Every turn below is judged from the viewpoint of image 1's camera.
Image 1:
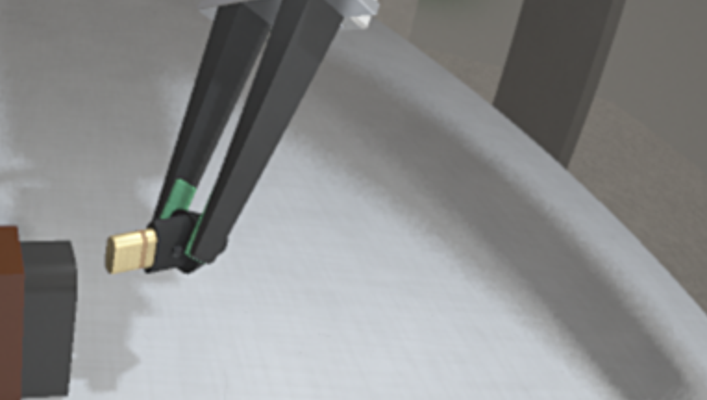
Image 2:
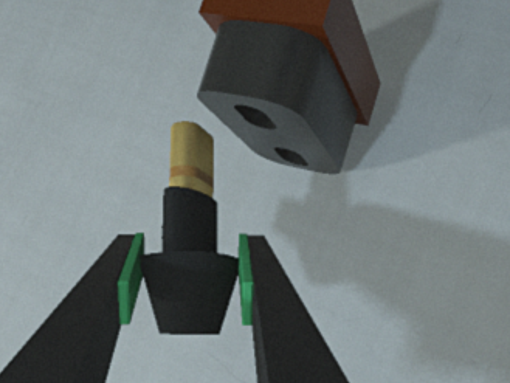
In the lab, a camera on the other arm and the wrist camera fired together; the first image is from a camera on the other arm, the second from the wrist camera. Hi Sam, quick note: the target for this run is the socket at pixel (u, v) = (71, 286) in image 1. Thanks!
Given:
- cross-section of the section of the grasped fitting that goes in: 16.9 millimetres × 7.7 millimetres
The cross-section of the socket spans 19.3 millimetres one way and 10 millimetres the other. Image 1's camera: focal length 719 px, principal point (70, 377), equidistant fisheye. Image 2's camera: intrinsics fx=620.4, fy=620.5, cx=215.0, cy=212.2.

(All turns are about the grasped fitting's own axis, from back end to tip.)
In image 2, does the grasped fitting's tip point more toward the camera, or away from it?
Away
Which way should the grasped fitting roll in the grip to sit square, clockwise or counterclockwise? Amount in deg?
22° counterclockwise
